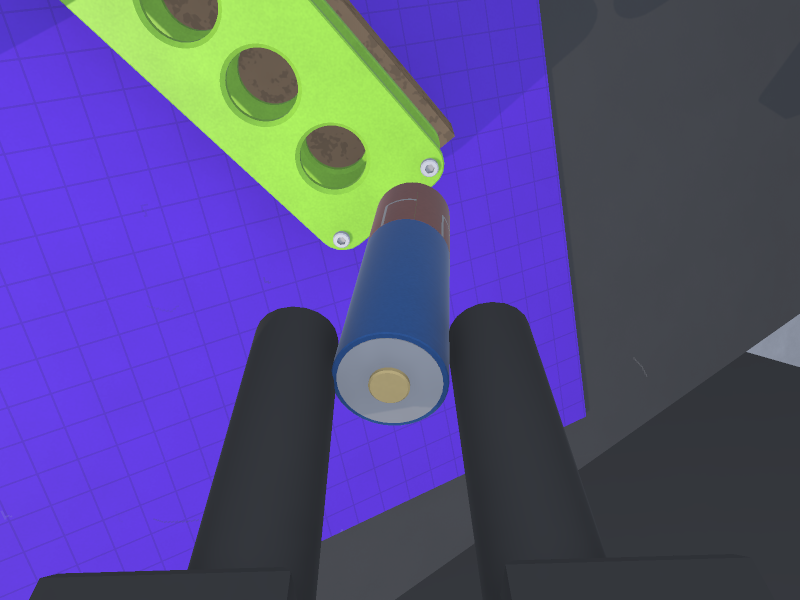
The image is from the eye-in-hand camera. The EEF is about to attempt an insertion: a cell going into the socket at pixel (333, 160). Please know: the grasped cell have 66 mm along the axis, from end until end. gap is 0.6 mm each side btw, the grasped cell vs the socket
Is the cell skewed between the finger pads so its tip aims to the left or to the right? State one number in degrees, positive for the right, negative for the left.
6
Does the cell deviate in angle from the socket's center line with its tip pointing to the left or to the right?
right
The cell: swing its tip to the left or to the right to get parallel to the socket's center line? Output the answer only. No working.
left
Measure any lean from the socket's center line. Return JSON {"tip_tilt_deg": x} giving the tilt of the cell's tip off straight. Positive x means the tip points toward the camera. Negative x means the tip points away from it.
{"tip_tilt_deg": -3}
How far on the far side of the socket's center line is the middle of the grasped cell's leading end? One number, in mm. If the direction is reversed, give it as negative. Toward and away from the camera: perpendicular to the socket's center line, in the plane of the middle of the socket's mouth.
0.8
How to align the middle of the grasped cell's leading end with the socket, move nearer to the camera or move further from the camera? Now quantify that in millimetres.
0.8 mm nearer
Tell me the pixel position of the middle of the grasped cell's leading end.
x=413, y=217
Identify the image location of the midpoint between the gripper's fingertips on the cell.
x=393, y=336
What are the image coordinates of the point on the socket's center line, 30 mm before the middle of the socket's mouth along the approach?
x=324, y=204
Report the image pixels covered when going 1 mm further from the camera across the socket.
3.3
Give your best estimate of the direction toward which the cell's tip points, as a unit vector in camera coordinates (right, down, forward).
[0.07, -0.51, 0.86]
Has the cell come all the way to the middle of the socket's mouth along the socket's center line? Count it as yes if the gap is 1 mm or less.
no
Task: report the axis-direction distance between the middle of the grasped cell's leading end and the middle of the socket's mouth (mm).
32.6
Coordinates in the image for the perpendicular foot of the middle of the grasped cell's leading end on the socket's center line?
x=323, y=209
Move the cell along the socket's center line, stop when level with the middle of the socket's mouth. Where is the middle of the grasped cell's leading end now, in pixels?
x=408, y=167
